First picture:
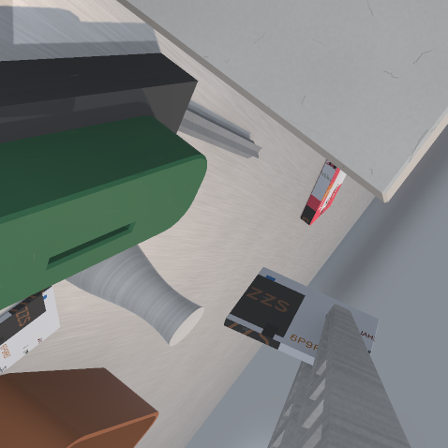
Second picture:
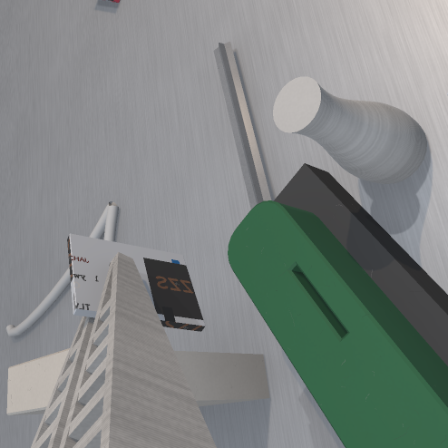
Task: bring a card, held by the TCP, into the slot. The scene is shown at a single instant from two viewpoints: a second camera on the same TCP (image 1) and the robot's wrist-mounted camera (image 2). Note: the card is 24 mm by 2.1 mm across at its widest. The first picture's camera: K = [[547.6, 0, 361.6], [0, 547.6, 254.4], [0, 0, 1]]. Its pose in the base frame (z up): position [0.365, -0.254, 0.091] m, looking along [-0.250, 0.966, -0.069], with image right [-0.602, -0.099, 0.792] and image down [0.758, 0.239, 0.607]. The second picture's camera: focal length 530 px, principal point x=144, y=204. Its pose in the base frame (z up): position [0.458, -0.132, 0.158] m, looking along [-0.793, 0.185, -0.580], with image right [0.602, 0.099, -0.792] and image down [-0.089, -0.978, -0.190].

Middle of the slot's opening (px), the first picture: x=94, y=243
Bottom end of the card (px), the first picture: x=244, y=293
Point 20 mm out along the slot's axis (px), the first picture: x=160, y=296
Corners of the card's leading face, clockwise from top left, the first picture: x=263, y=266, x=260, y=273, x=223, y=325, x=225, y=317
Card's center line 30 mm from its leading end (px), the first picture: x=363, y=347
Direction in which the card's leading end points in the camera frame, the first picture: [-0.91, -0.42, -0.03]
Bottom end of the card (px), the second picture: x=192, y=290
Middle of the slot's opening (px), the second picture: x=316, y=299
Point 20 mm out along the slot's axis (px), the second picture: x=268, y=292
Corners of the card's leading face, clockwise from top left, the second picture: x=183, y=254, x=206, y=326, x=202, y=331, x=180, y=260
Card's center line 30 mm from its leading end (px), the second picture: x=79, y=272
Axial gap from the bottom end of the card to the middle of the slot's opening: 35 mm
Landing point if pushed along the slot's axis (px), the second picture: x=280, y=302
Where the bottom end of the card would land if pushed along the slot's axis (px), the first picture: x=129, y=203

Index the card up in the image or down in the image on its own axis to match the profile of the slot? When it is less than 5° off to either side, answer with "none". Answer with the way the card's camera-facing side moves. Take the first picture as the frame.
none

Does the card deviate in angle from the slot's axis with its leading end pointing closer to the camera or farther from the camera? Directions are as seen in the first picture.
Closer

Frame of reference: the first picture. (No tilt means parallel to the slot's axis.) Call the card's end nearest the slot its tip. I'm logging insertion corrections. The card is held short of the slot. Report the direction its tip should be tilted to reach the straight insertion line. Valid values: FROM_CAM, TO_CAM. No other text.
FROM_CAM

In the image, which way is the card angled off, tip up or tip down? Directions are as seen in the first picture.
Tip down

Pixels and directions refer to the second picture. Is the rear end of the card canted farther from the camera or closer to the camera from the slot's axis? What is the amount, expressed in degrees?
Farther, 14.0°

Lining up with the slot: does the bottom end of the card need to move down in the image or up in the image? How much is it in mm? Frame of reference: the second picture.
Up, 2 mm

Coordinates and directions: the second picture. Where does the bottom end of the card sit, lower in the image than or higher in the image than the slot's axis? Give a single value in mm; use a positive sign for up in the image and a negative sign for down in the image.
-2
